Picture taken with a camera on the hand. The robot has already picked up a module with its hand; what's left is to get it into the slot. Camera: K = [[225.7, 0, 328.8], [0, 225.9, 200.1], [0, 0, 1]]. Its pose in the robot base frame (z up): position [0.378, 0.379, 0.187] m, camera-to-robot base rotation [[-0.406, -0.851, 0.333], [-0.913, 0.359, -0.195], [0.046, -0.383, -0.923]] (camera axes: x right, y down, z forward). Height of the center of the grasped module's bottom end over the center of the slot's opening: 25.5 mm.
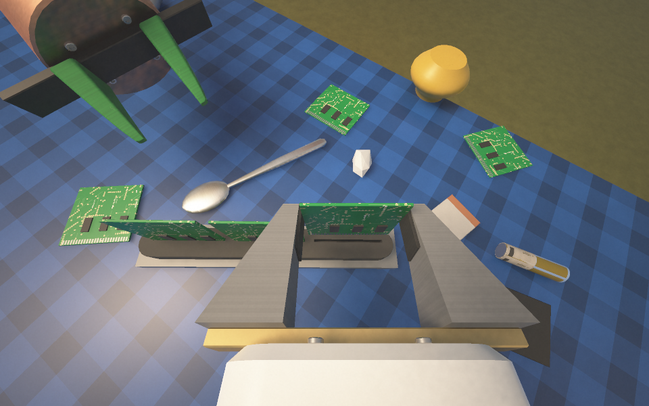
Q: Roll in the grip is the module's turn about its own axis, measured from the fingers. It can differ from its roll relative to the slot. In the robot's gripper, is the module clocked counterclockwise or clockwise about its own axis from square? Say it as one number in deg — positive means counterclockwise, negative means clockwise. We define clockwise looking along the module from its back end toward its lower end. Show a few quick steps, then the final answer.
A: Across its lower end, its midline runs from [309, 233] to [386, 233]
Square in the fingers, that would run from [309, 233] to [386, 233]
So it's rolled about 0°
Answer: 0

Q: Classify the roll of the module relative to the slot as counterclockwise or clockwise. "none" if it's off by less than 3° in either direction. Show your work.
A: Across its lower end, its midline runs from [309, 233] to [386, 233]
Matched to the slot, that would run from [309, 233] to [386, 233]
So it's rolled about 0°
Answer: none

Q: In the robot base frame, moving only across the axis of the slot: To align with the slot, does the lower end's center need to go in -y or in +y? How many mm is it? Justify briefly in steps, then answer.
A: Move right ≈ 3.3 mm, along [-0.41, -0.91, 0.00]
Move down in the image ≈ -0.9 mm, along [-0.91, 0.41, 0.00]
y: 3.3 × -0.91 + -0.9 × 0.41 = -3.4 mm
Answer: -y, 3.4 mm

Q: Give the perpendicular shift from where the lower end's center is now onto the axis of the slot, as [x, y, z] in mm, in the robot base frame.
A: [-0.6, -3.4, 0.0]

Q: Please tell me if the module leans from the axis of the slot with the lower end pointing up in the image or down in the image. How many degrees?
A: Down, 1°

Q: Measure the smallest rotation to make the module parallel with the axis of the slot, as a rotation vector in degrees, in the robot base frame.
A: [2, -2, 0]

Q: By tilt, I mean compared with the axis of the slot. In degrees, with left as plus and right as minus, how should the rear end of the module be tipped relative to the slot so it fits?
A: -3°

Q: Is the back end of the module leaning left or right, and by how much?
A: Left, 3°

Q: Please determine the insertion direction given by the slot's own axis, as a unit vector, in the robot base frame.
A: [0.00, 0.00, -1.00]

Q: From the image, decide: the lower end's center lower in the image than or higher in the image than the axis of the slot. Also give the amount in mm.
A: Lower, 0.9 mm

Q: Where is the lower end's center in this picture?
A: [348, 233]

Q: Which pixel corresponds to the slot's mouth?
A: [348, 240]

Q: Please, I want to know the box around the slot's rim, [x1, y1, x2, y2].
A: [314, 239, 382, 242]

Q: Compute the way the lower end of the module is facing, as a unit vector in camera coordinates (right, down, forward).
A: [0.00, 0.40, 0.92]

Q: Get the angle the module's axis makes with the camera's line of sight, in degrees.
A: 16°

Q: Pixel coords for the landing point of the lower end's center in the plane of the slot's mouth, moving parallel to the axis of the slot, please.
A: [344, 241]
